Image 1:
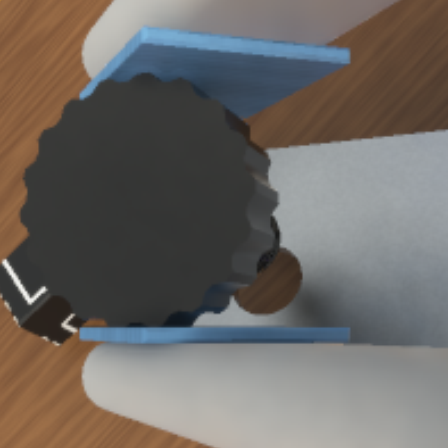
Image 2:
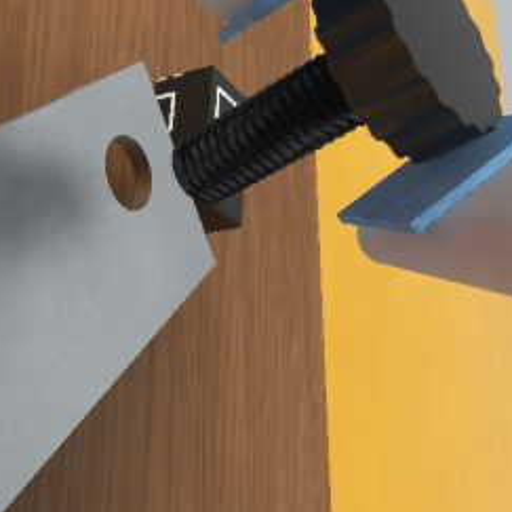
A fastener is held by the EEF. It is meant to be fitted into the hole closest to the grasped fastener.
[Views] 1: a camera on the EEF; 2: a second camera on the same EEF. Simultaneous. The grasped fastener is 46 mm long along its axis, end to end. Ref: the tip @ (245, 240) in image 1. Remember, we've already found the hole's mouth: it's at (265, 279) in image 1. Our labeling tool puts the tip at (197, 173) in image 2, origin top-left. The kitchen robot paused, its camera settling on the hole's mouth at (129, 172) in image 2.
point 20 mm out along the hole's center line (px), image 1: (220, 236)
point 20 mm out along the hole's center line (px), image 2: (233, 150)
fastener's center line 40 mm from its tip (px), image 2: (402, 53)
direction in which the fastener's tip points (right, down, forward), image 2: [-0.74, 0.39, 0.55]
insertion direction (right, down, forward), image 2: [-0.90, 0.17, 0.39]
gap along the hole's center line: 13 mm
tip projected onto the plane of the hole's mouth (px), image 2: (130, 186)
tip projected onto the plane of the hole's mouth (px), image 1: (273, 268)
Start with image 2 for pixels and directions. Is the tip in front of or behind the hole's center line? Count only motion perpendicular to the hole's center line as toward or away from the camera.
in front
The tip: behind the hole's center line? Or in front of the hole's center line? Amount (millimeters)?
in front, 1 mm
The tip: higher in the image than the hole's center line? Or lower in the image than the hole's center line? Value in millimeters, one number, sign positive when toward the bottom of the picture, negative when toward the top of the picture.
2
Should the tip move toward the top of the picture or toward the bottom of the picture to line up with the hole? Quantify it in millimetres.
up, 2 mm
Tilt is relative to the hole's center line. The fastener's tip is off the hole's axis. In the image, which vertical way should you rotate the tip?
Up
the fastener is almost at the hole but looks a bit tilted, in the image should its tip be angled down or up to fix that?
its tip should be angled up.
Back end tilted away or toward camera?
toward
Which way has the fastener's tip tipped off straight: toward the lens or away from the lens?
Away from the lens, by 11.0°.
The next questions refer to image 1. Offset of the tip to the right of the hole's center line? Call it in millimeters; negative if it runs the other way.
2
